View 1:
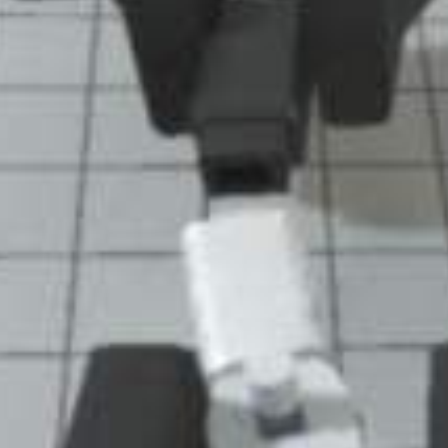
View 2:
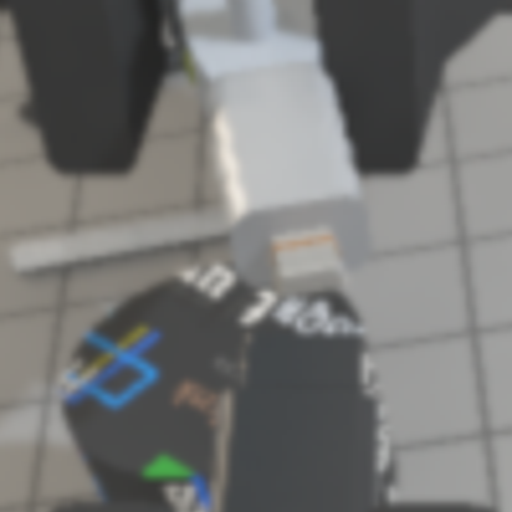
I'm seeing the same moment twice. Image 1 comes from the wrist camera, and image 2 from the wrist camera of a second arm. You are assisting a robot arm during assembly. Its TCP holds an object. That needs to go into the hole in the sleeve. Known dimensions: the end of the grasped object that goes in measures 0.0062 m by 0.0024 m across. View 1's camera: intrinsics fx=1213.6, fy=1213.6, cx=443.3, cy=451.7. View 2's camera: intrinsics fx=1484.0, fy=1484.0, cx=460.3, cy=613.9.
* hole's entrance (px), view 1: x=243, y=175
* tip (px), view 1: x=236, y=218
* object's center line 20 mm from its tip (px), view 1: x=265, y=351
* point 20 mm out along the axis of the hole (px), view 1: x=225, y=294
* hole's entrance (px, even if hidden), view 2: x=306, y=354
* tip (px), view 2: x=311, y=282
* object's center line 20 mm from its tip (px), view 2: x=275, y=133
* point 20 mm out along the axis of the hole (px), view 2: x=318, y=180
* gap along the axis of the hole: 7.8 mm
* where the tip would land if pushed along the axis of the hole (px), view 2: x=306, y=354
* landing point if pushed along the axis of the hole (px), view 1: x=243, y=174

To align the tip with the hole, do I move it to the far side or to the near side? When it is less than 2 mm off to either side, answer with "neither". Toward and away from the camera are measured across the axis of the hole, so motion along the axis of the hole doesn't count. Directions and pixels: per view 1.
neither

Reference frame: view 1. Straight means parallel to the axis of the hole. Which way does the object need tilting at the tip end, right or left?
Right

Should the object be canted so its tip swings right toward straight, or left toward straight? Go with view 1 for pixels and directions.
Right

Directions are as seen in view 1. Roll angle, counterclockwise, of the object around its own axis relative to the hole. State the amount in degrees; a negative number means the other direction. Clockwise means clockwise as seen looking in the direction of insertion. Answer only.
-1

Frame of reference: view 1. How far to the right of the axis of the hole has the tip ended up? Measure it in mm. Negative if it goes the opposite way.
0.0

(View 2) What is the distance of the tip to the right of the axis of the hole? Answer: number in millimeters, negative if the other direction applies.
0.0

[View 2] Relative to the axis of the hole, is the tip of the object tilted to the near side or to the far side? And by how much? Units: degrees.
5° to the near side

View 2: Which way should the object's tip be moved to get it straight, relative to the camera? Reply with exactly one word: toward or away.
away

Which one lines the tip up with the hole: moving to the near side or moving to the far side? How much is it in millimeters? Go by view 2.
0.1 mm to the far side
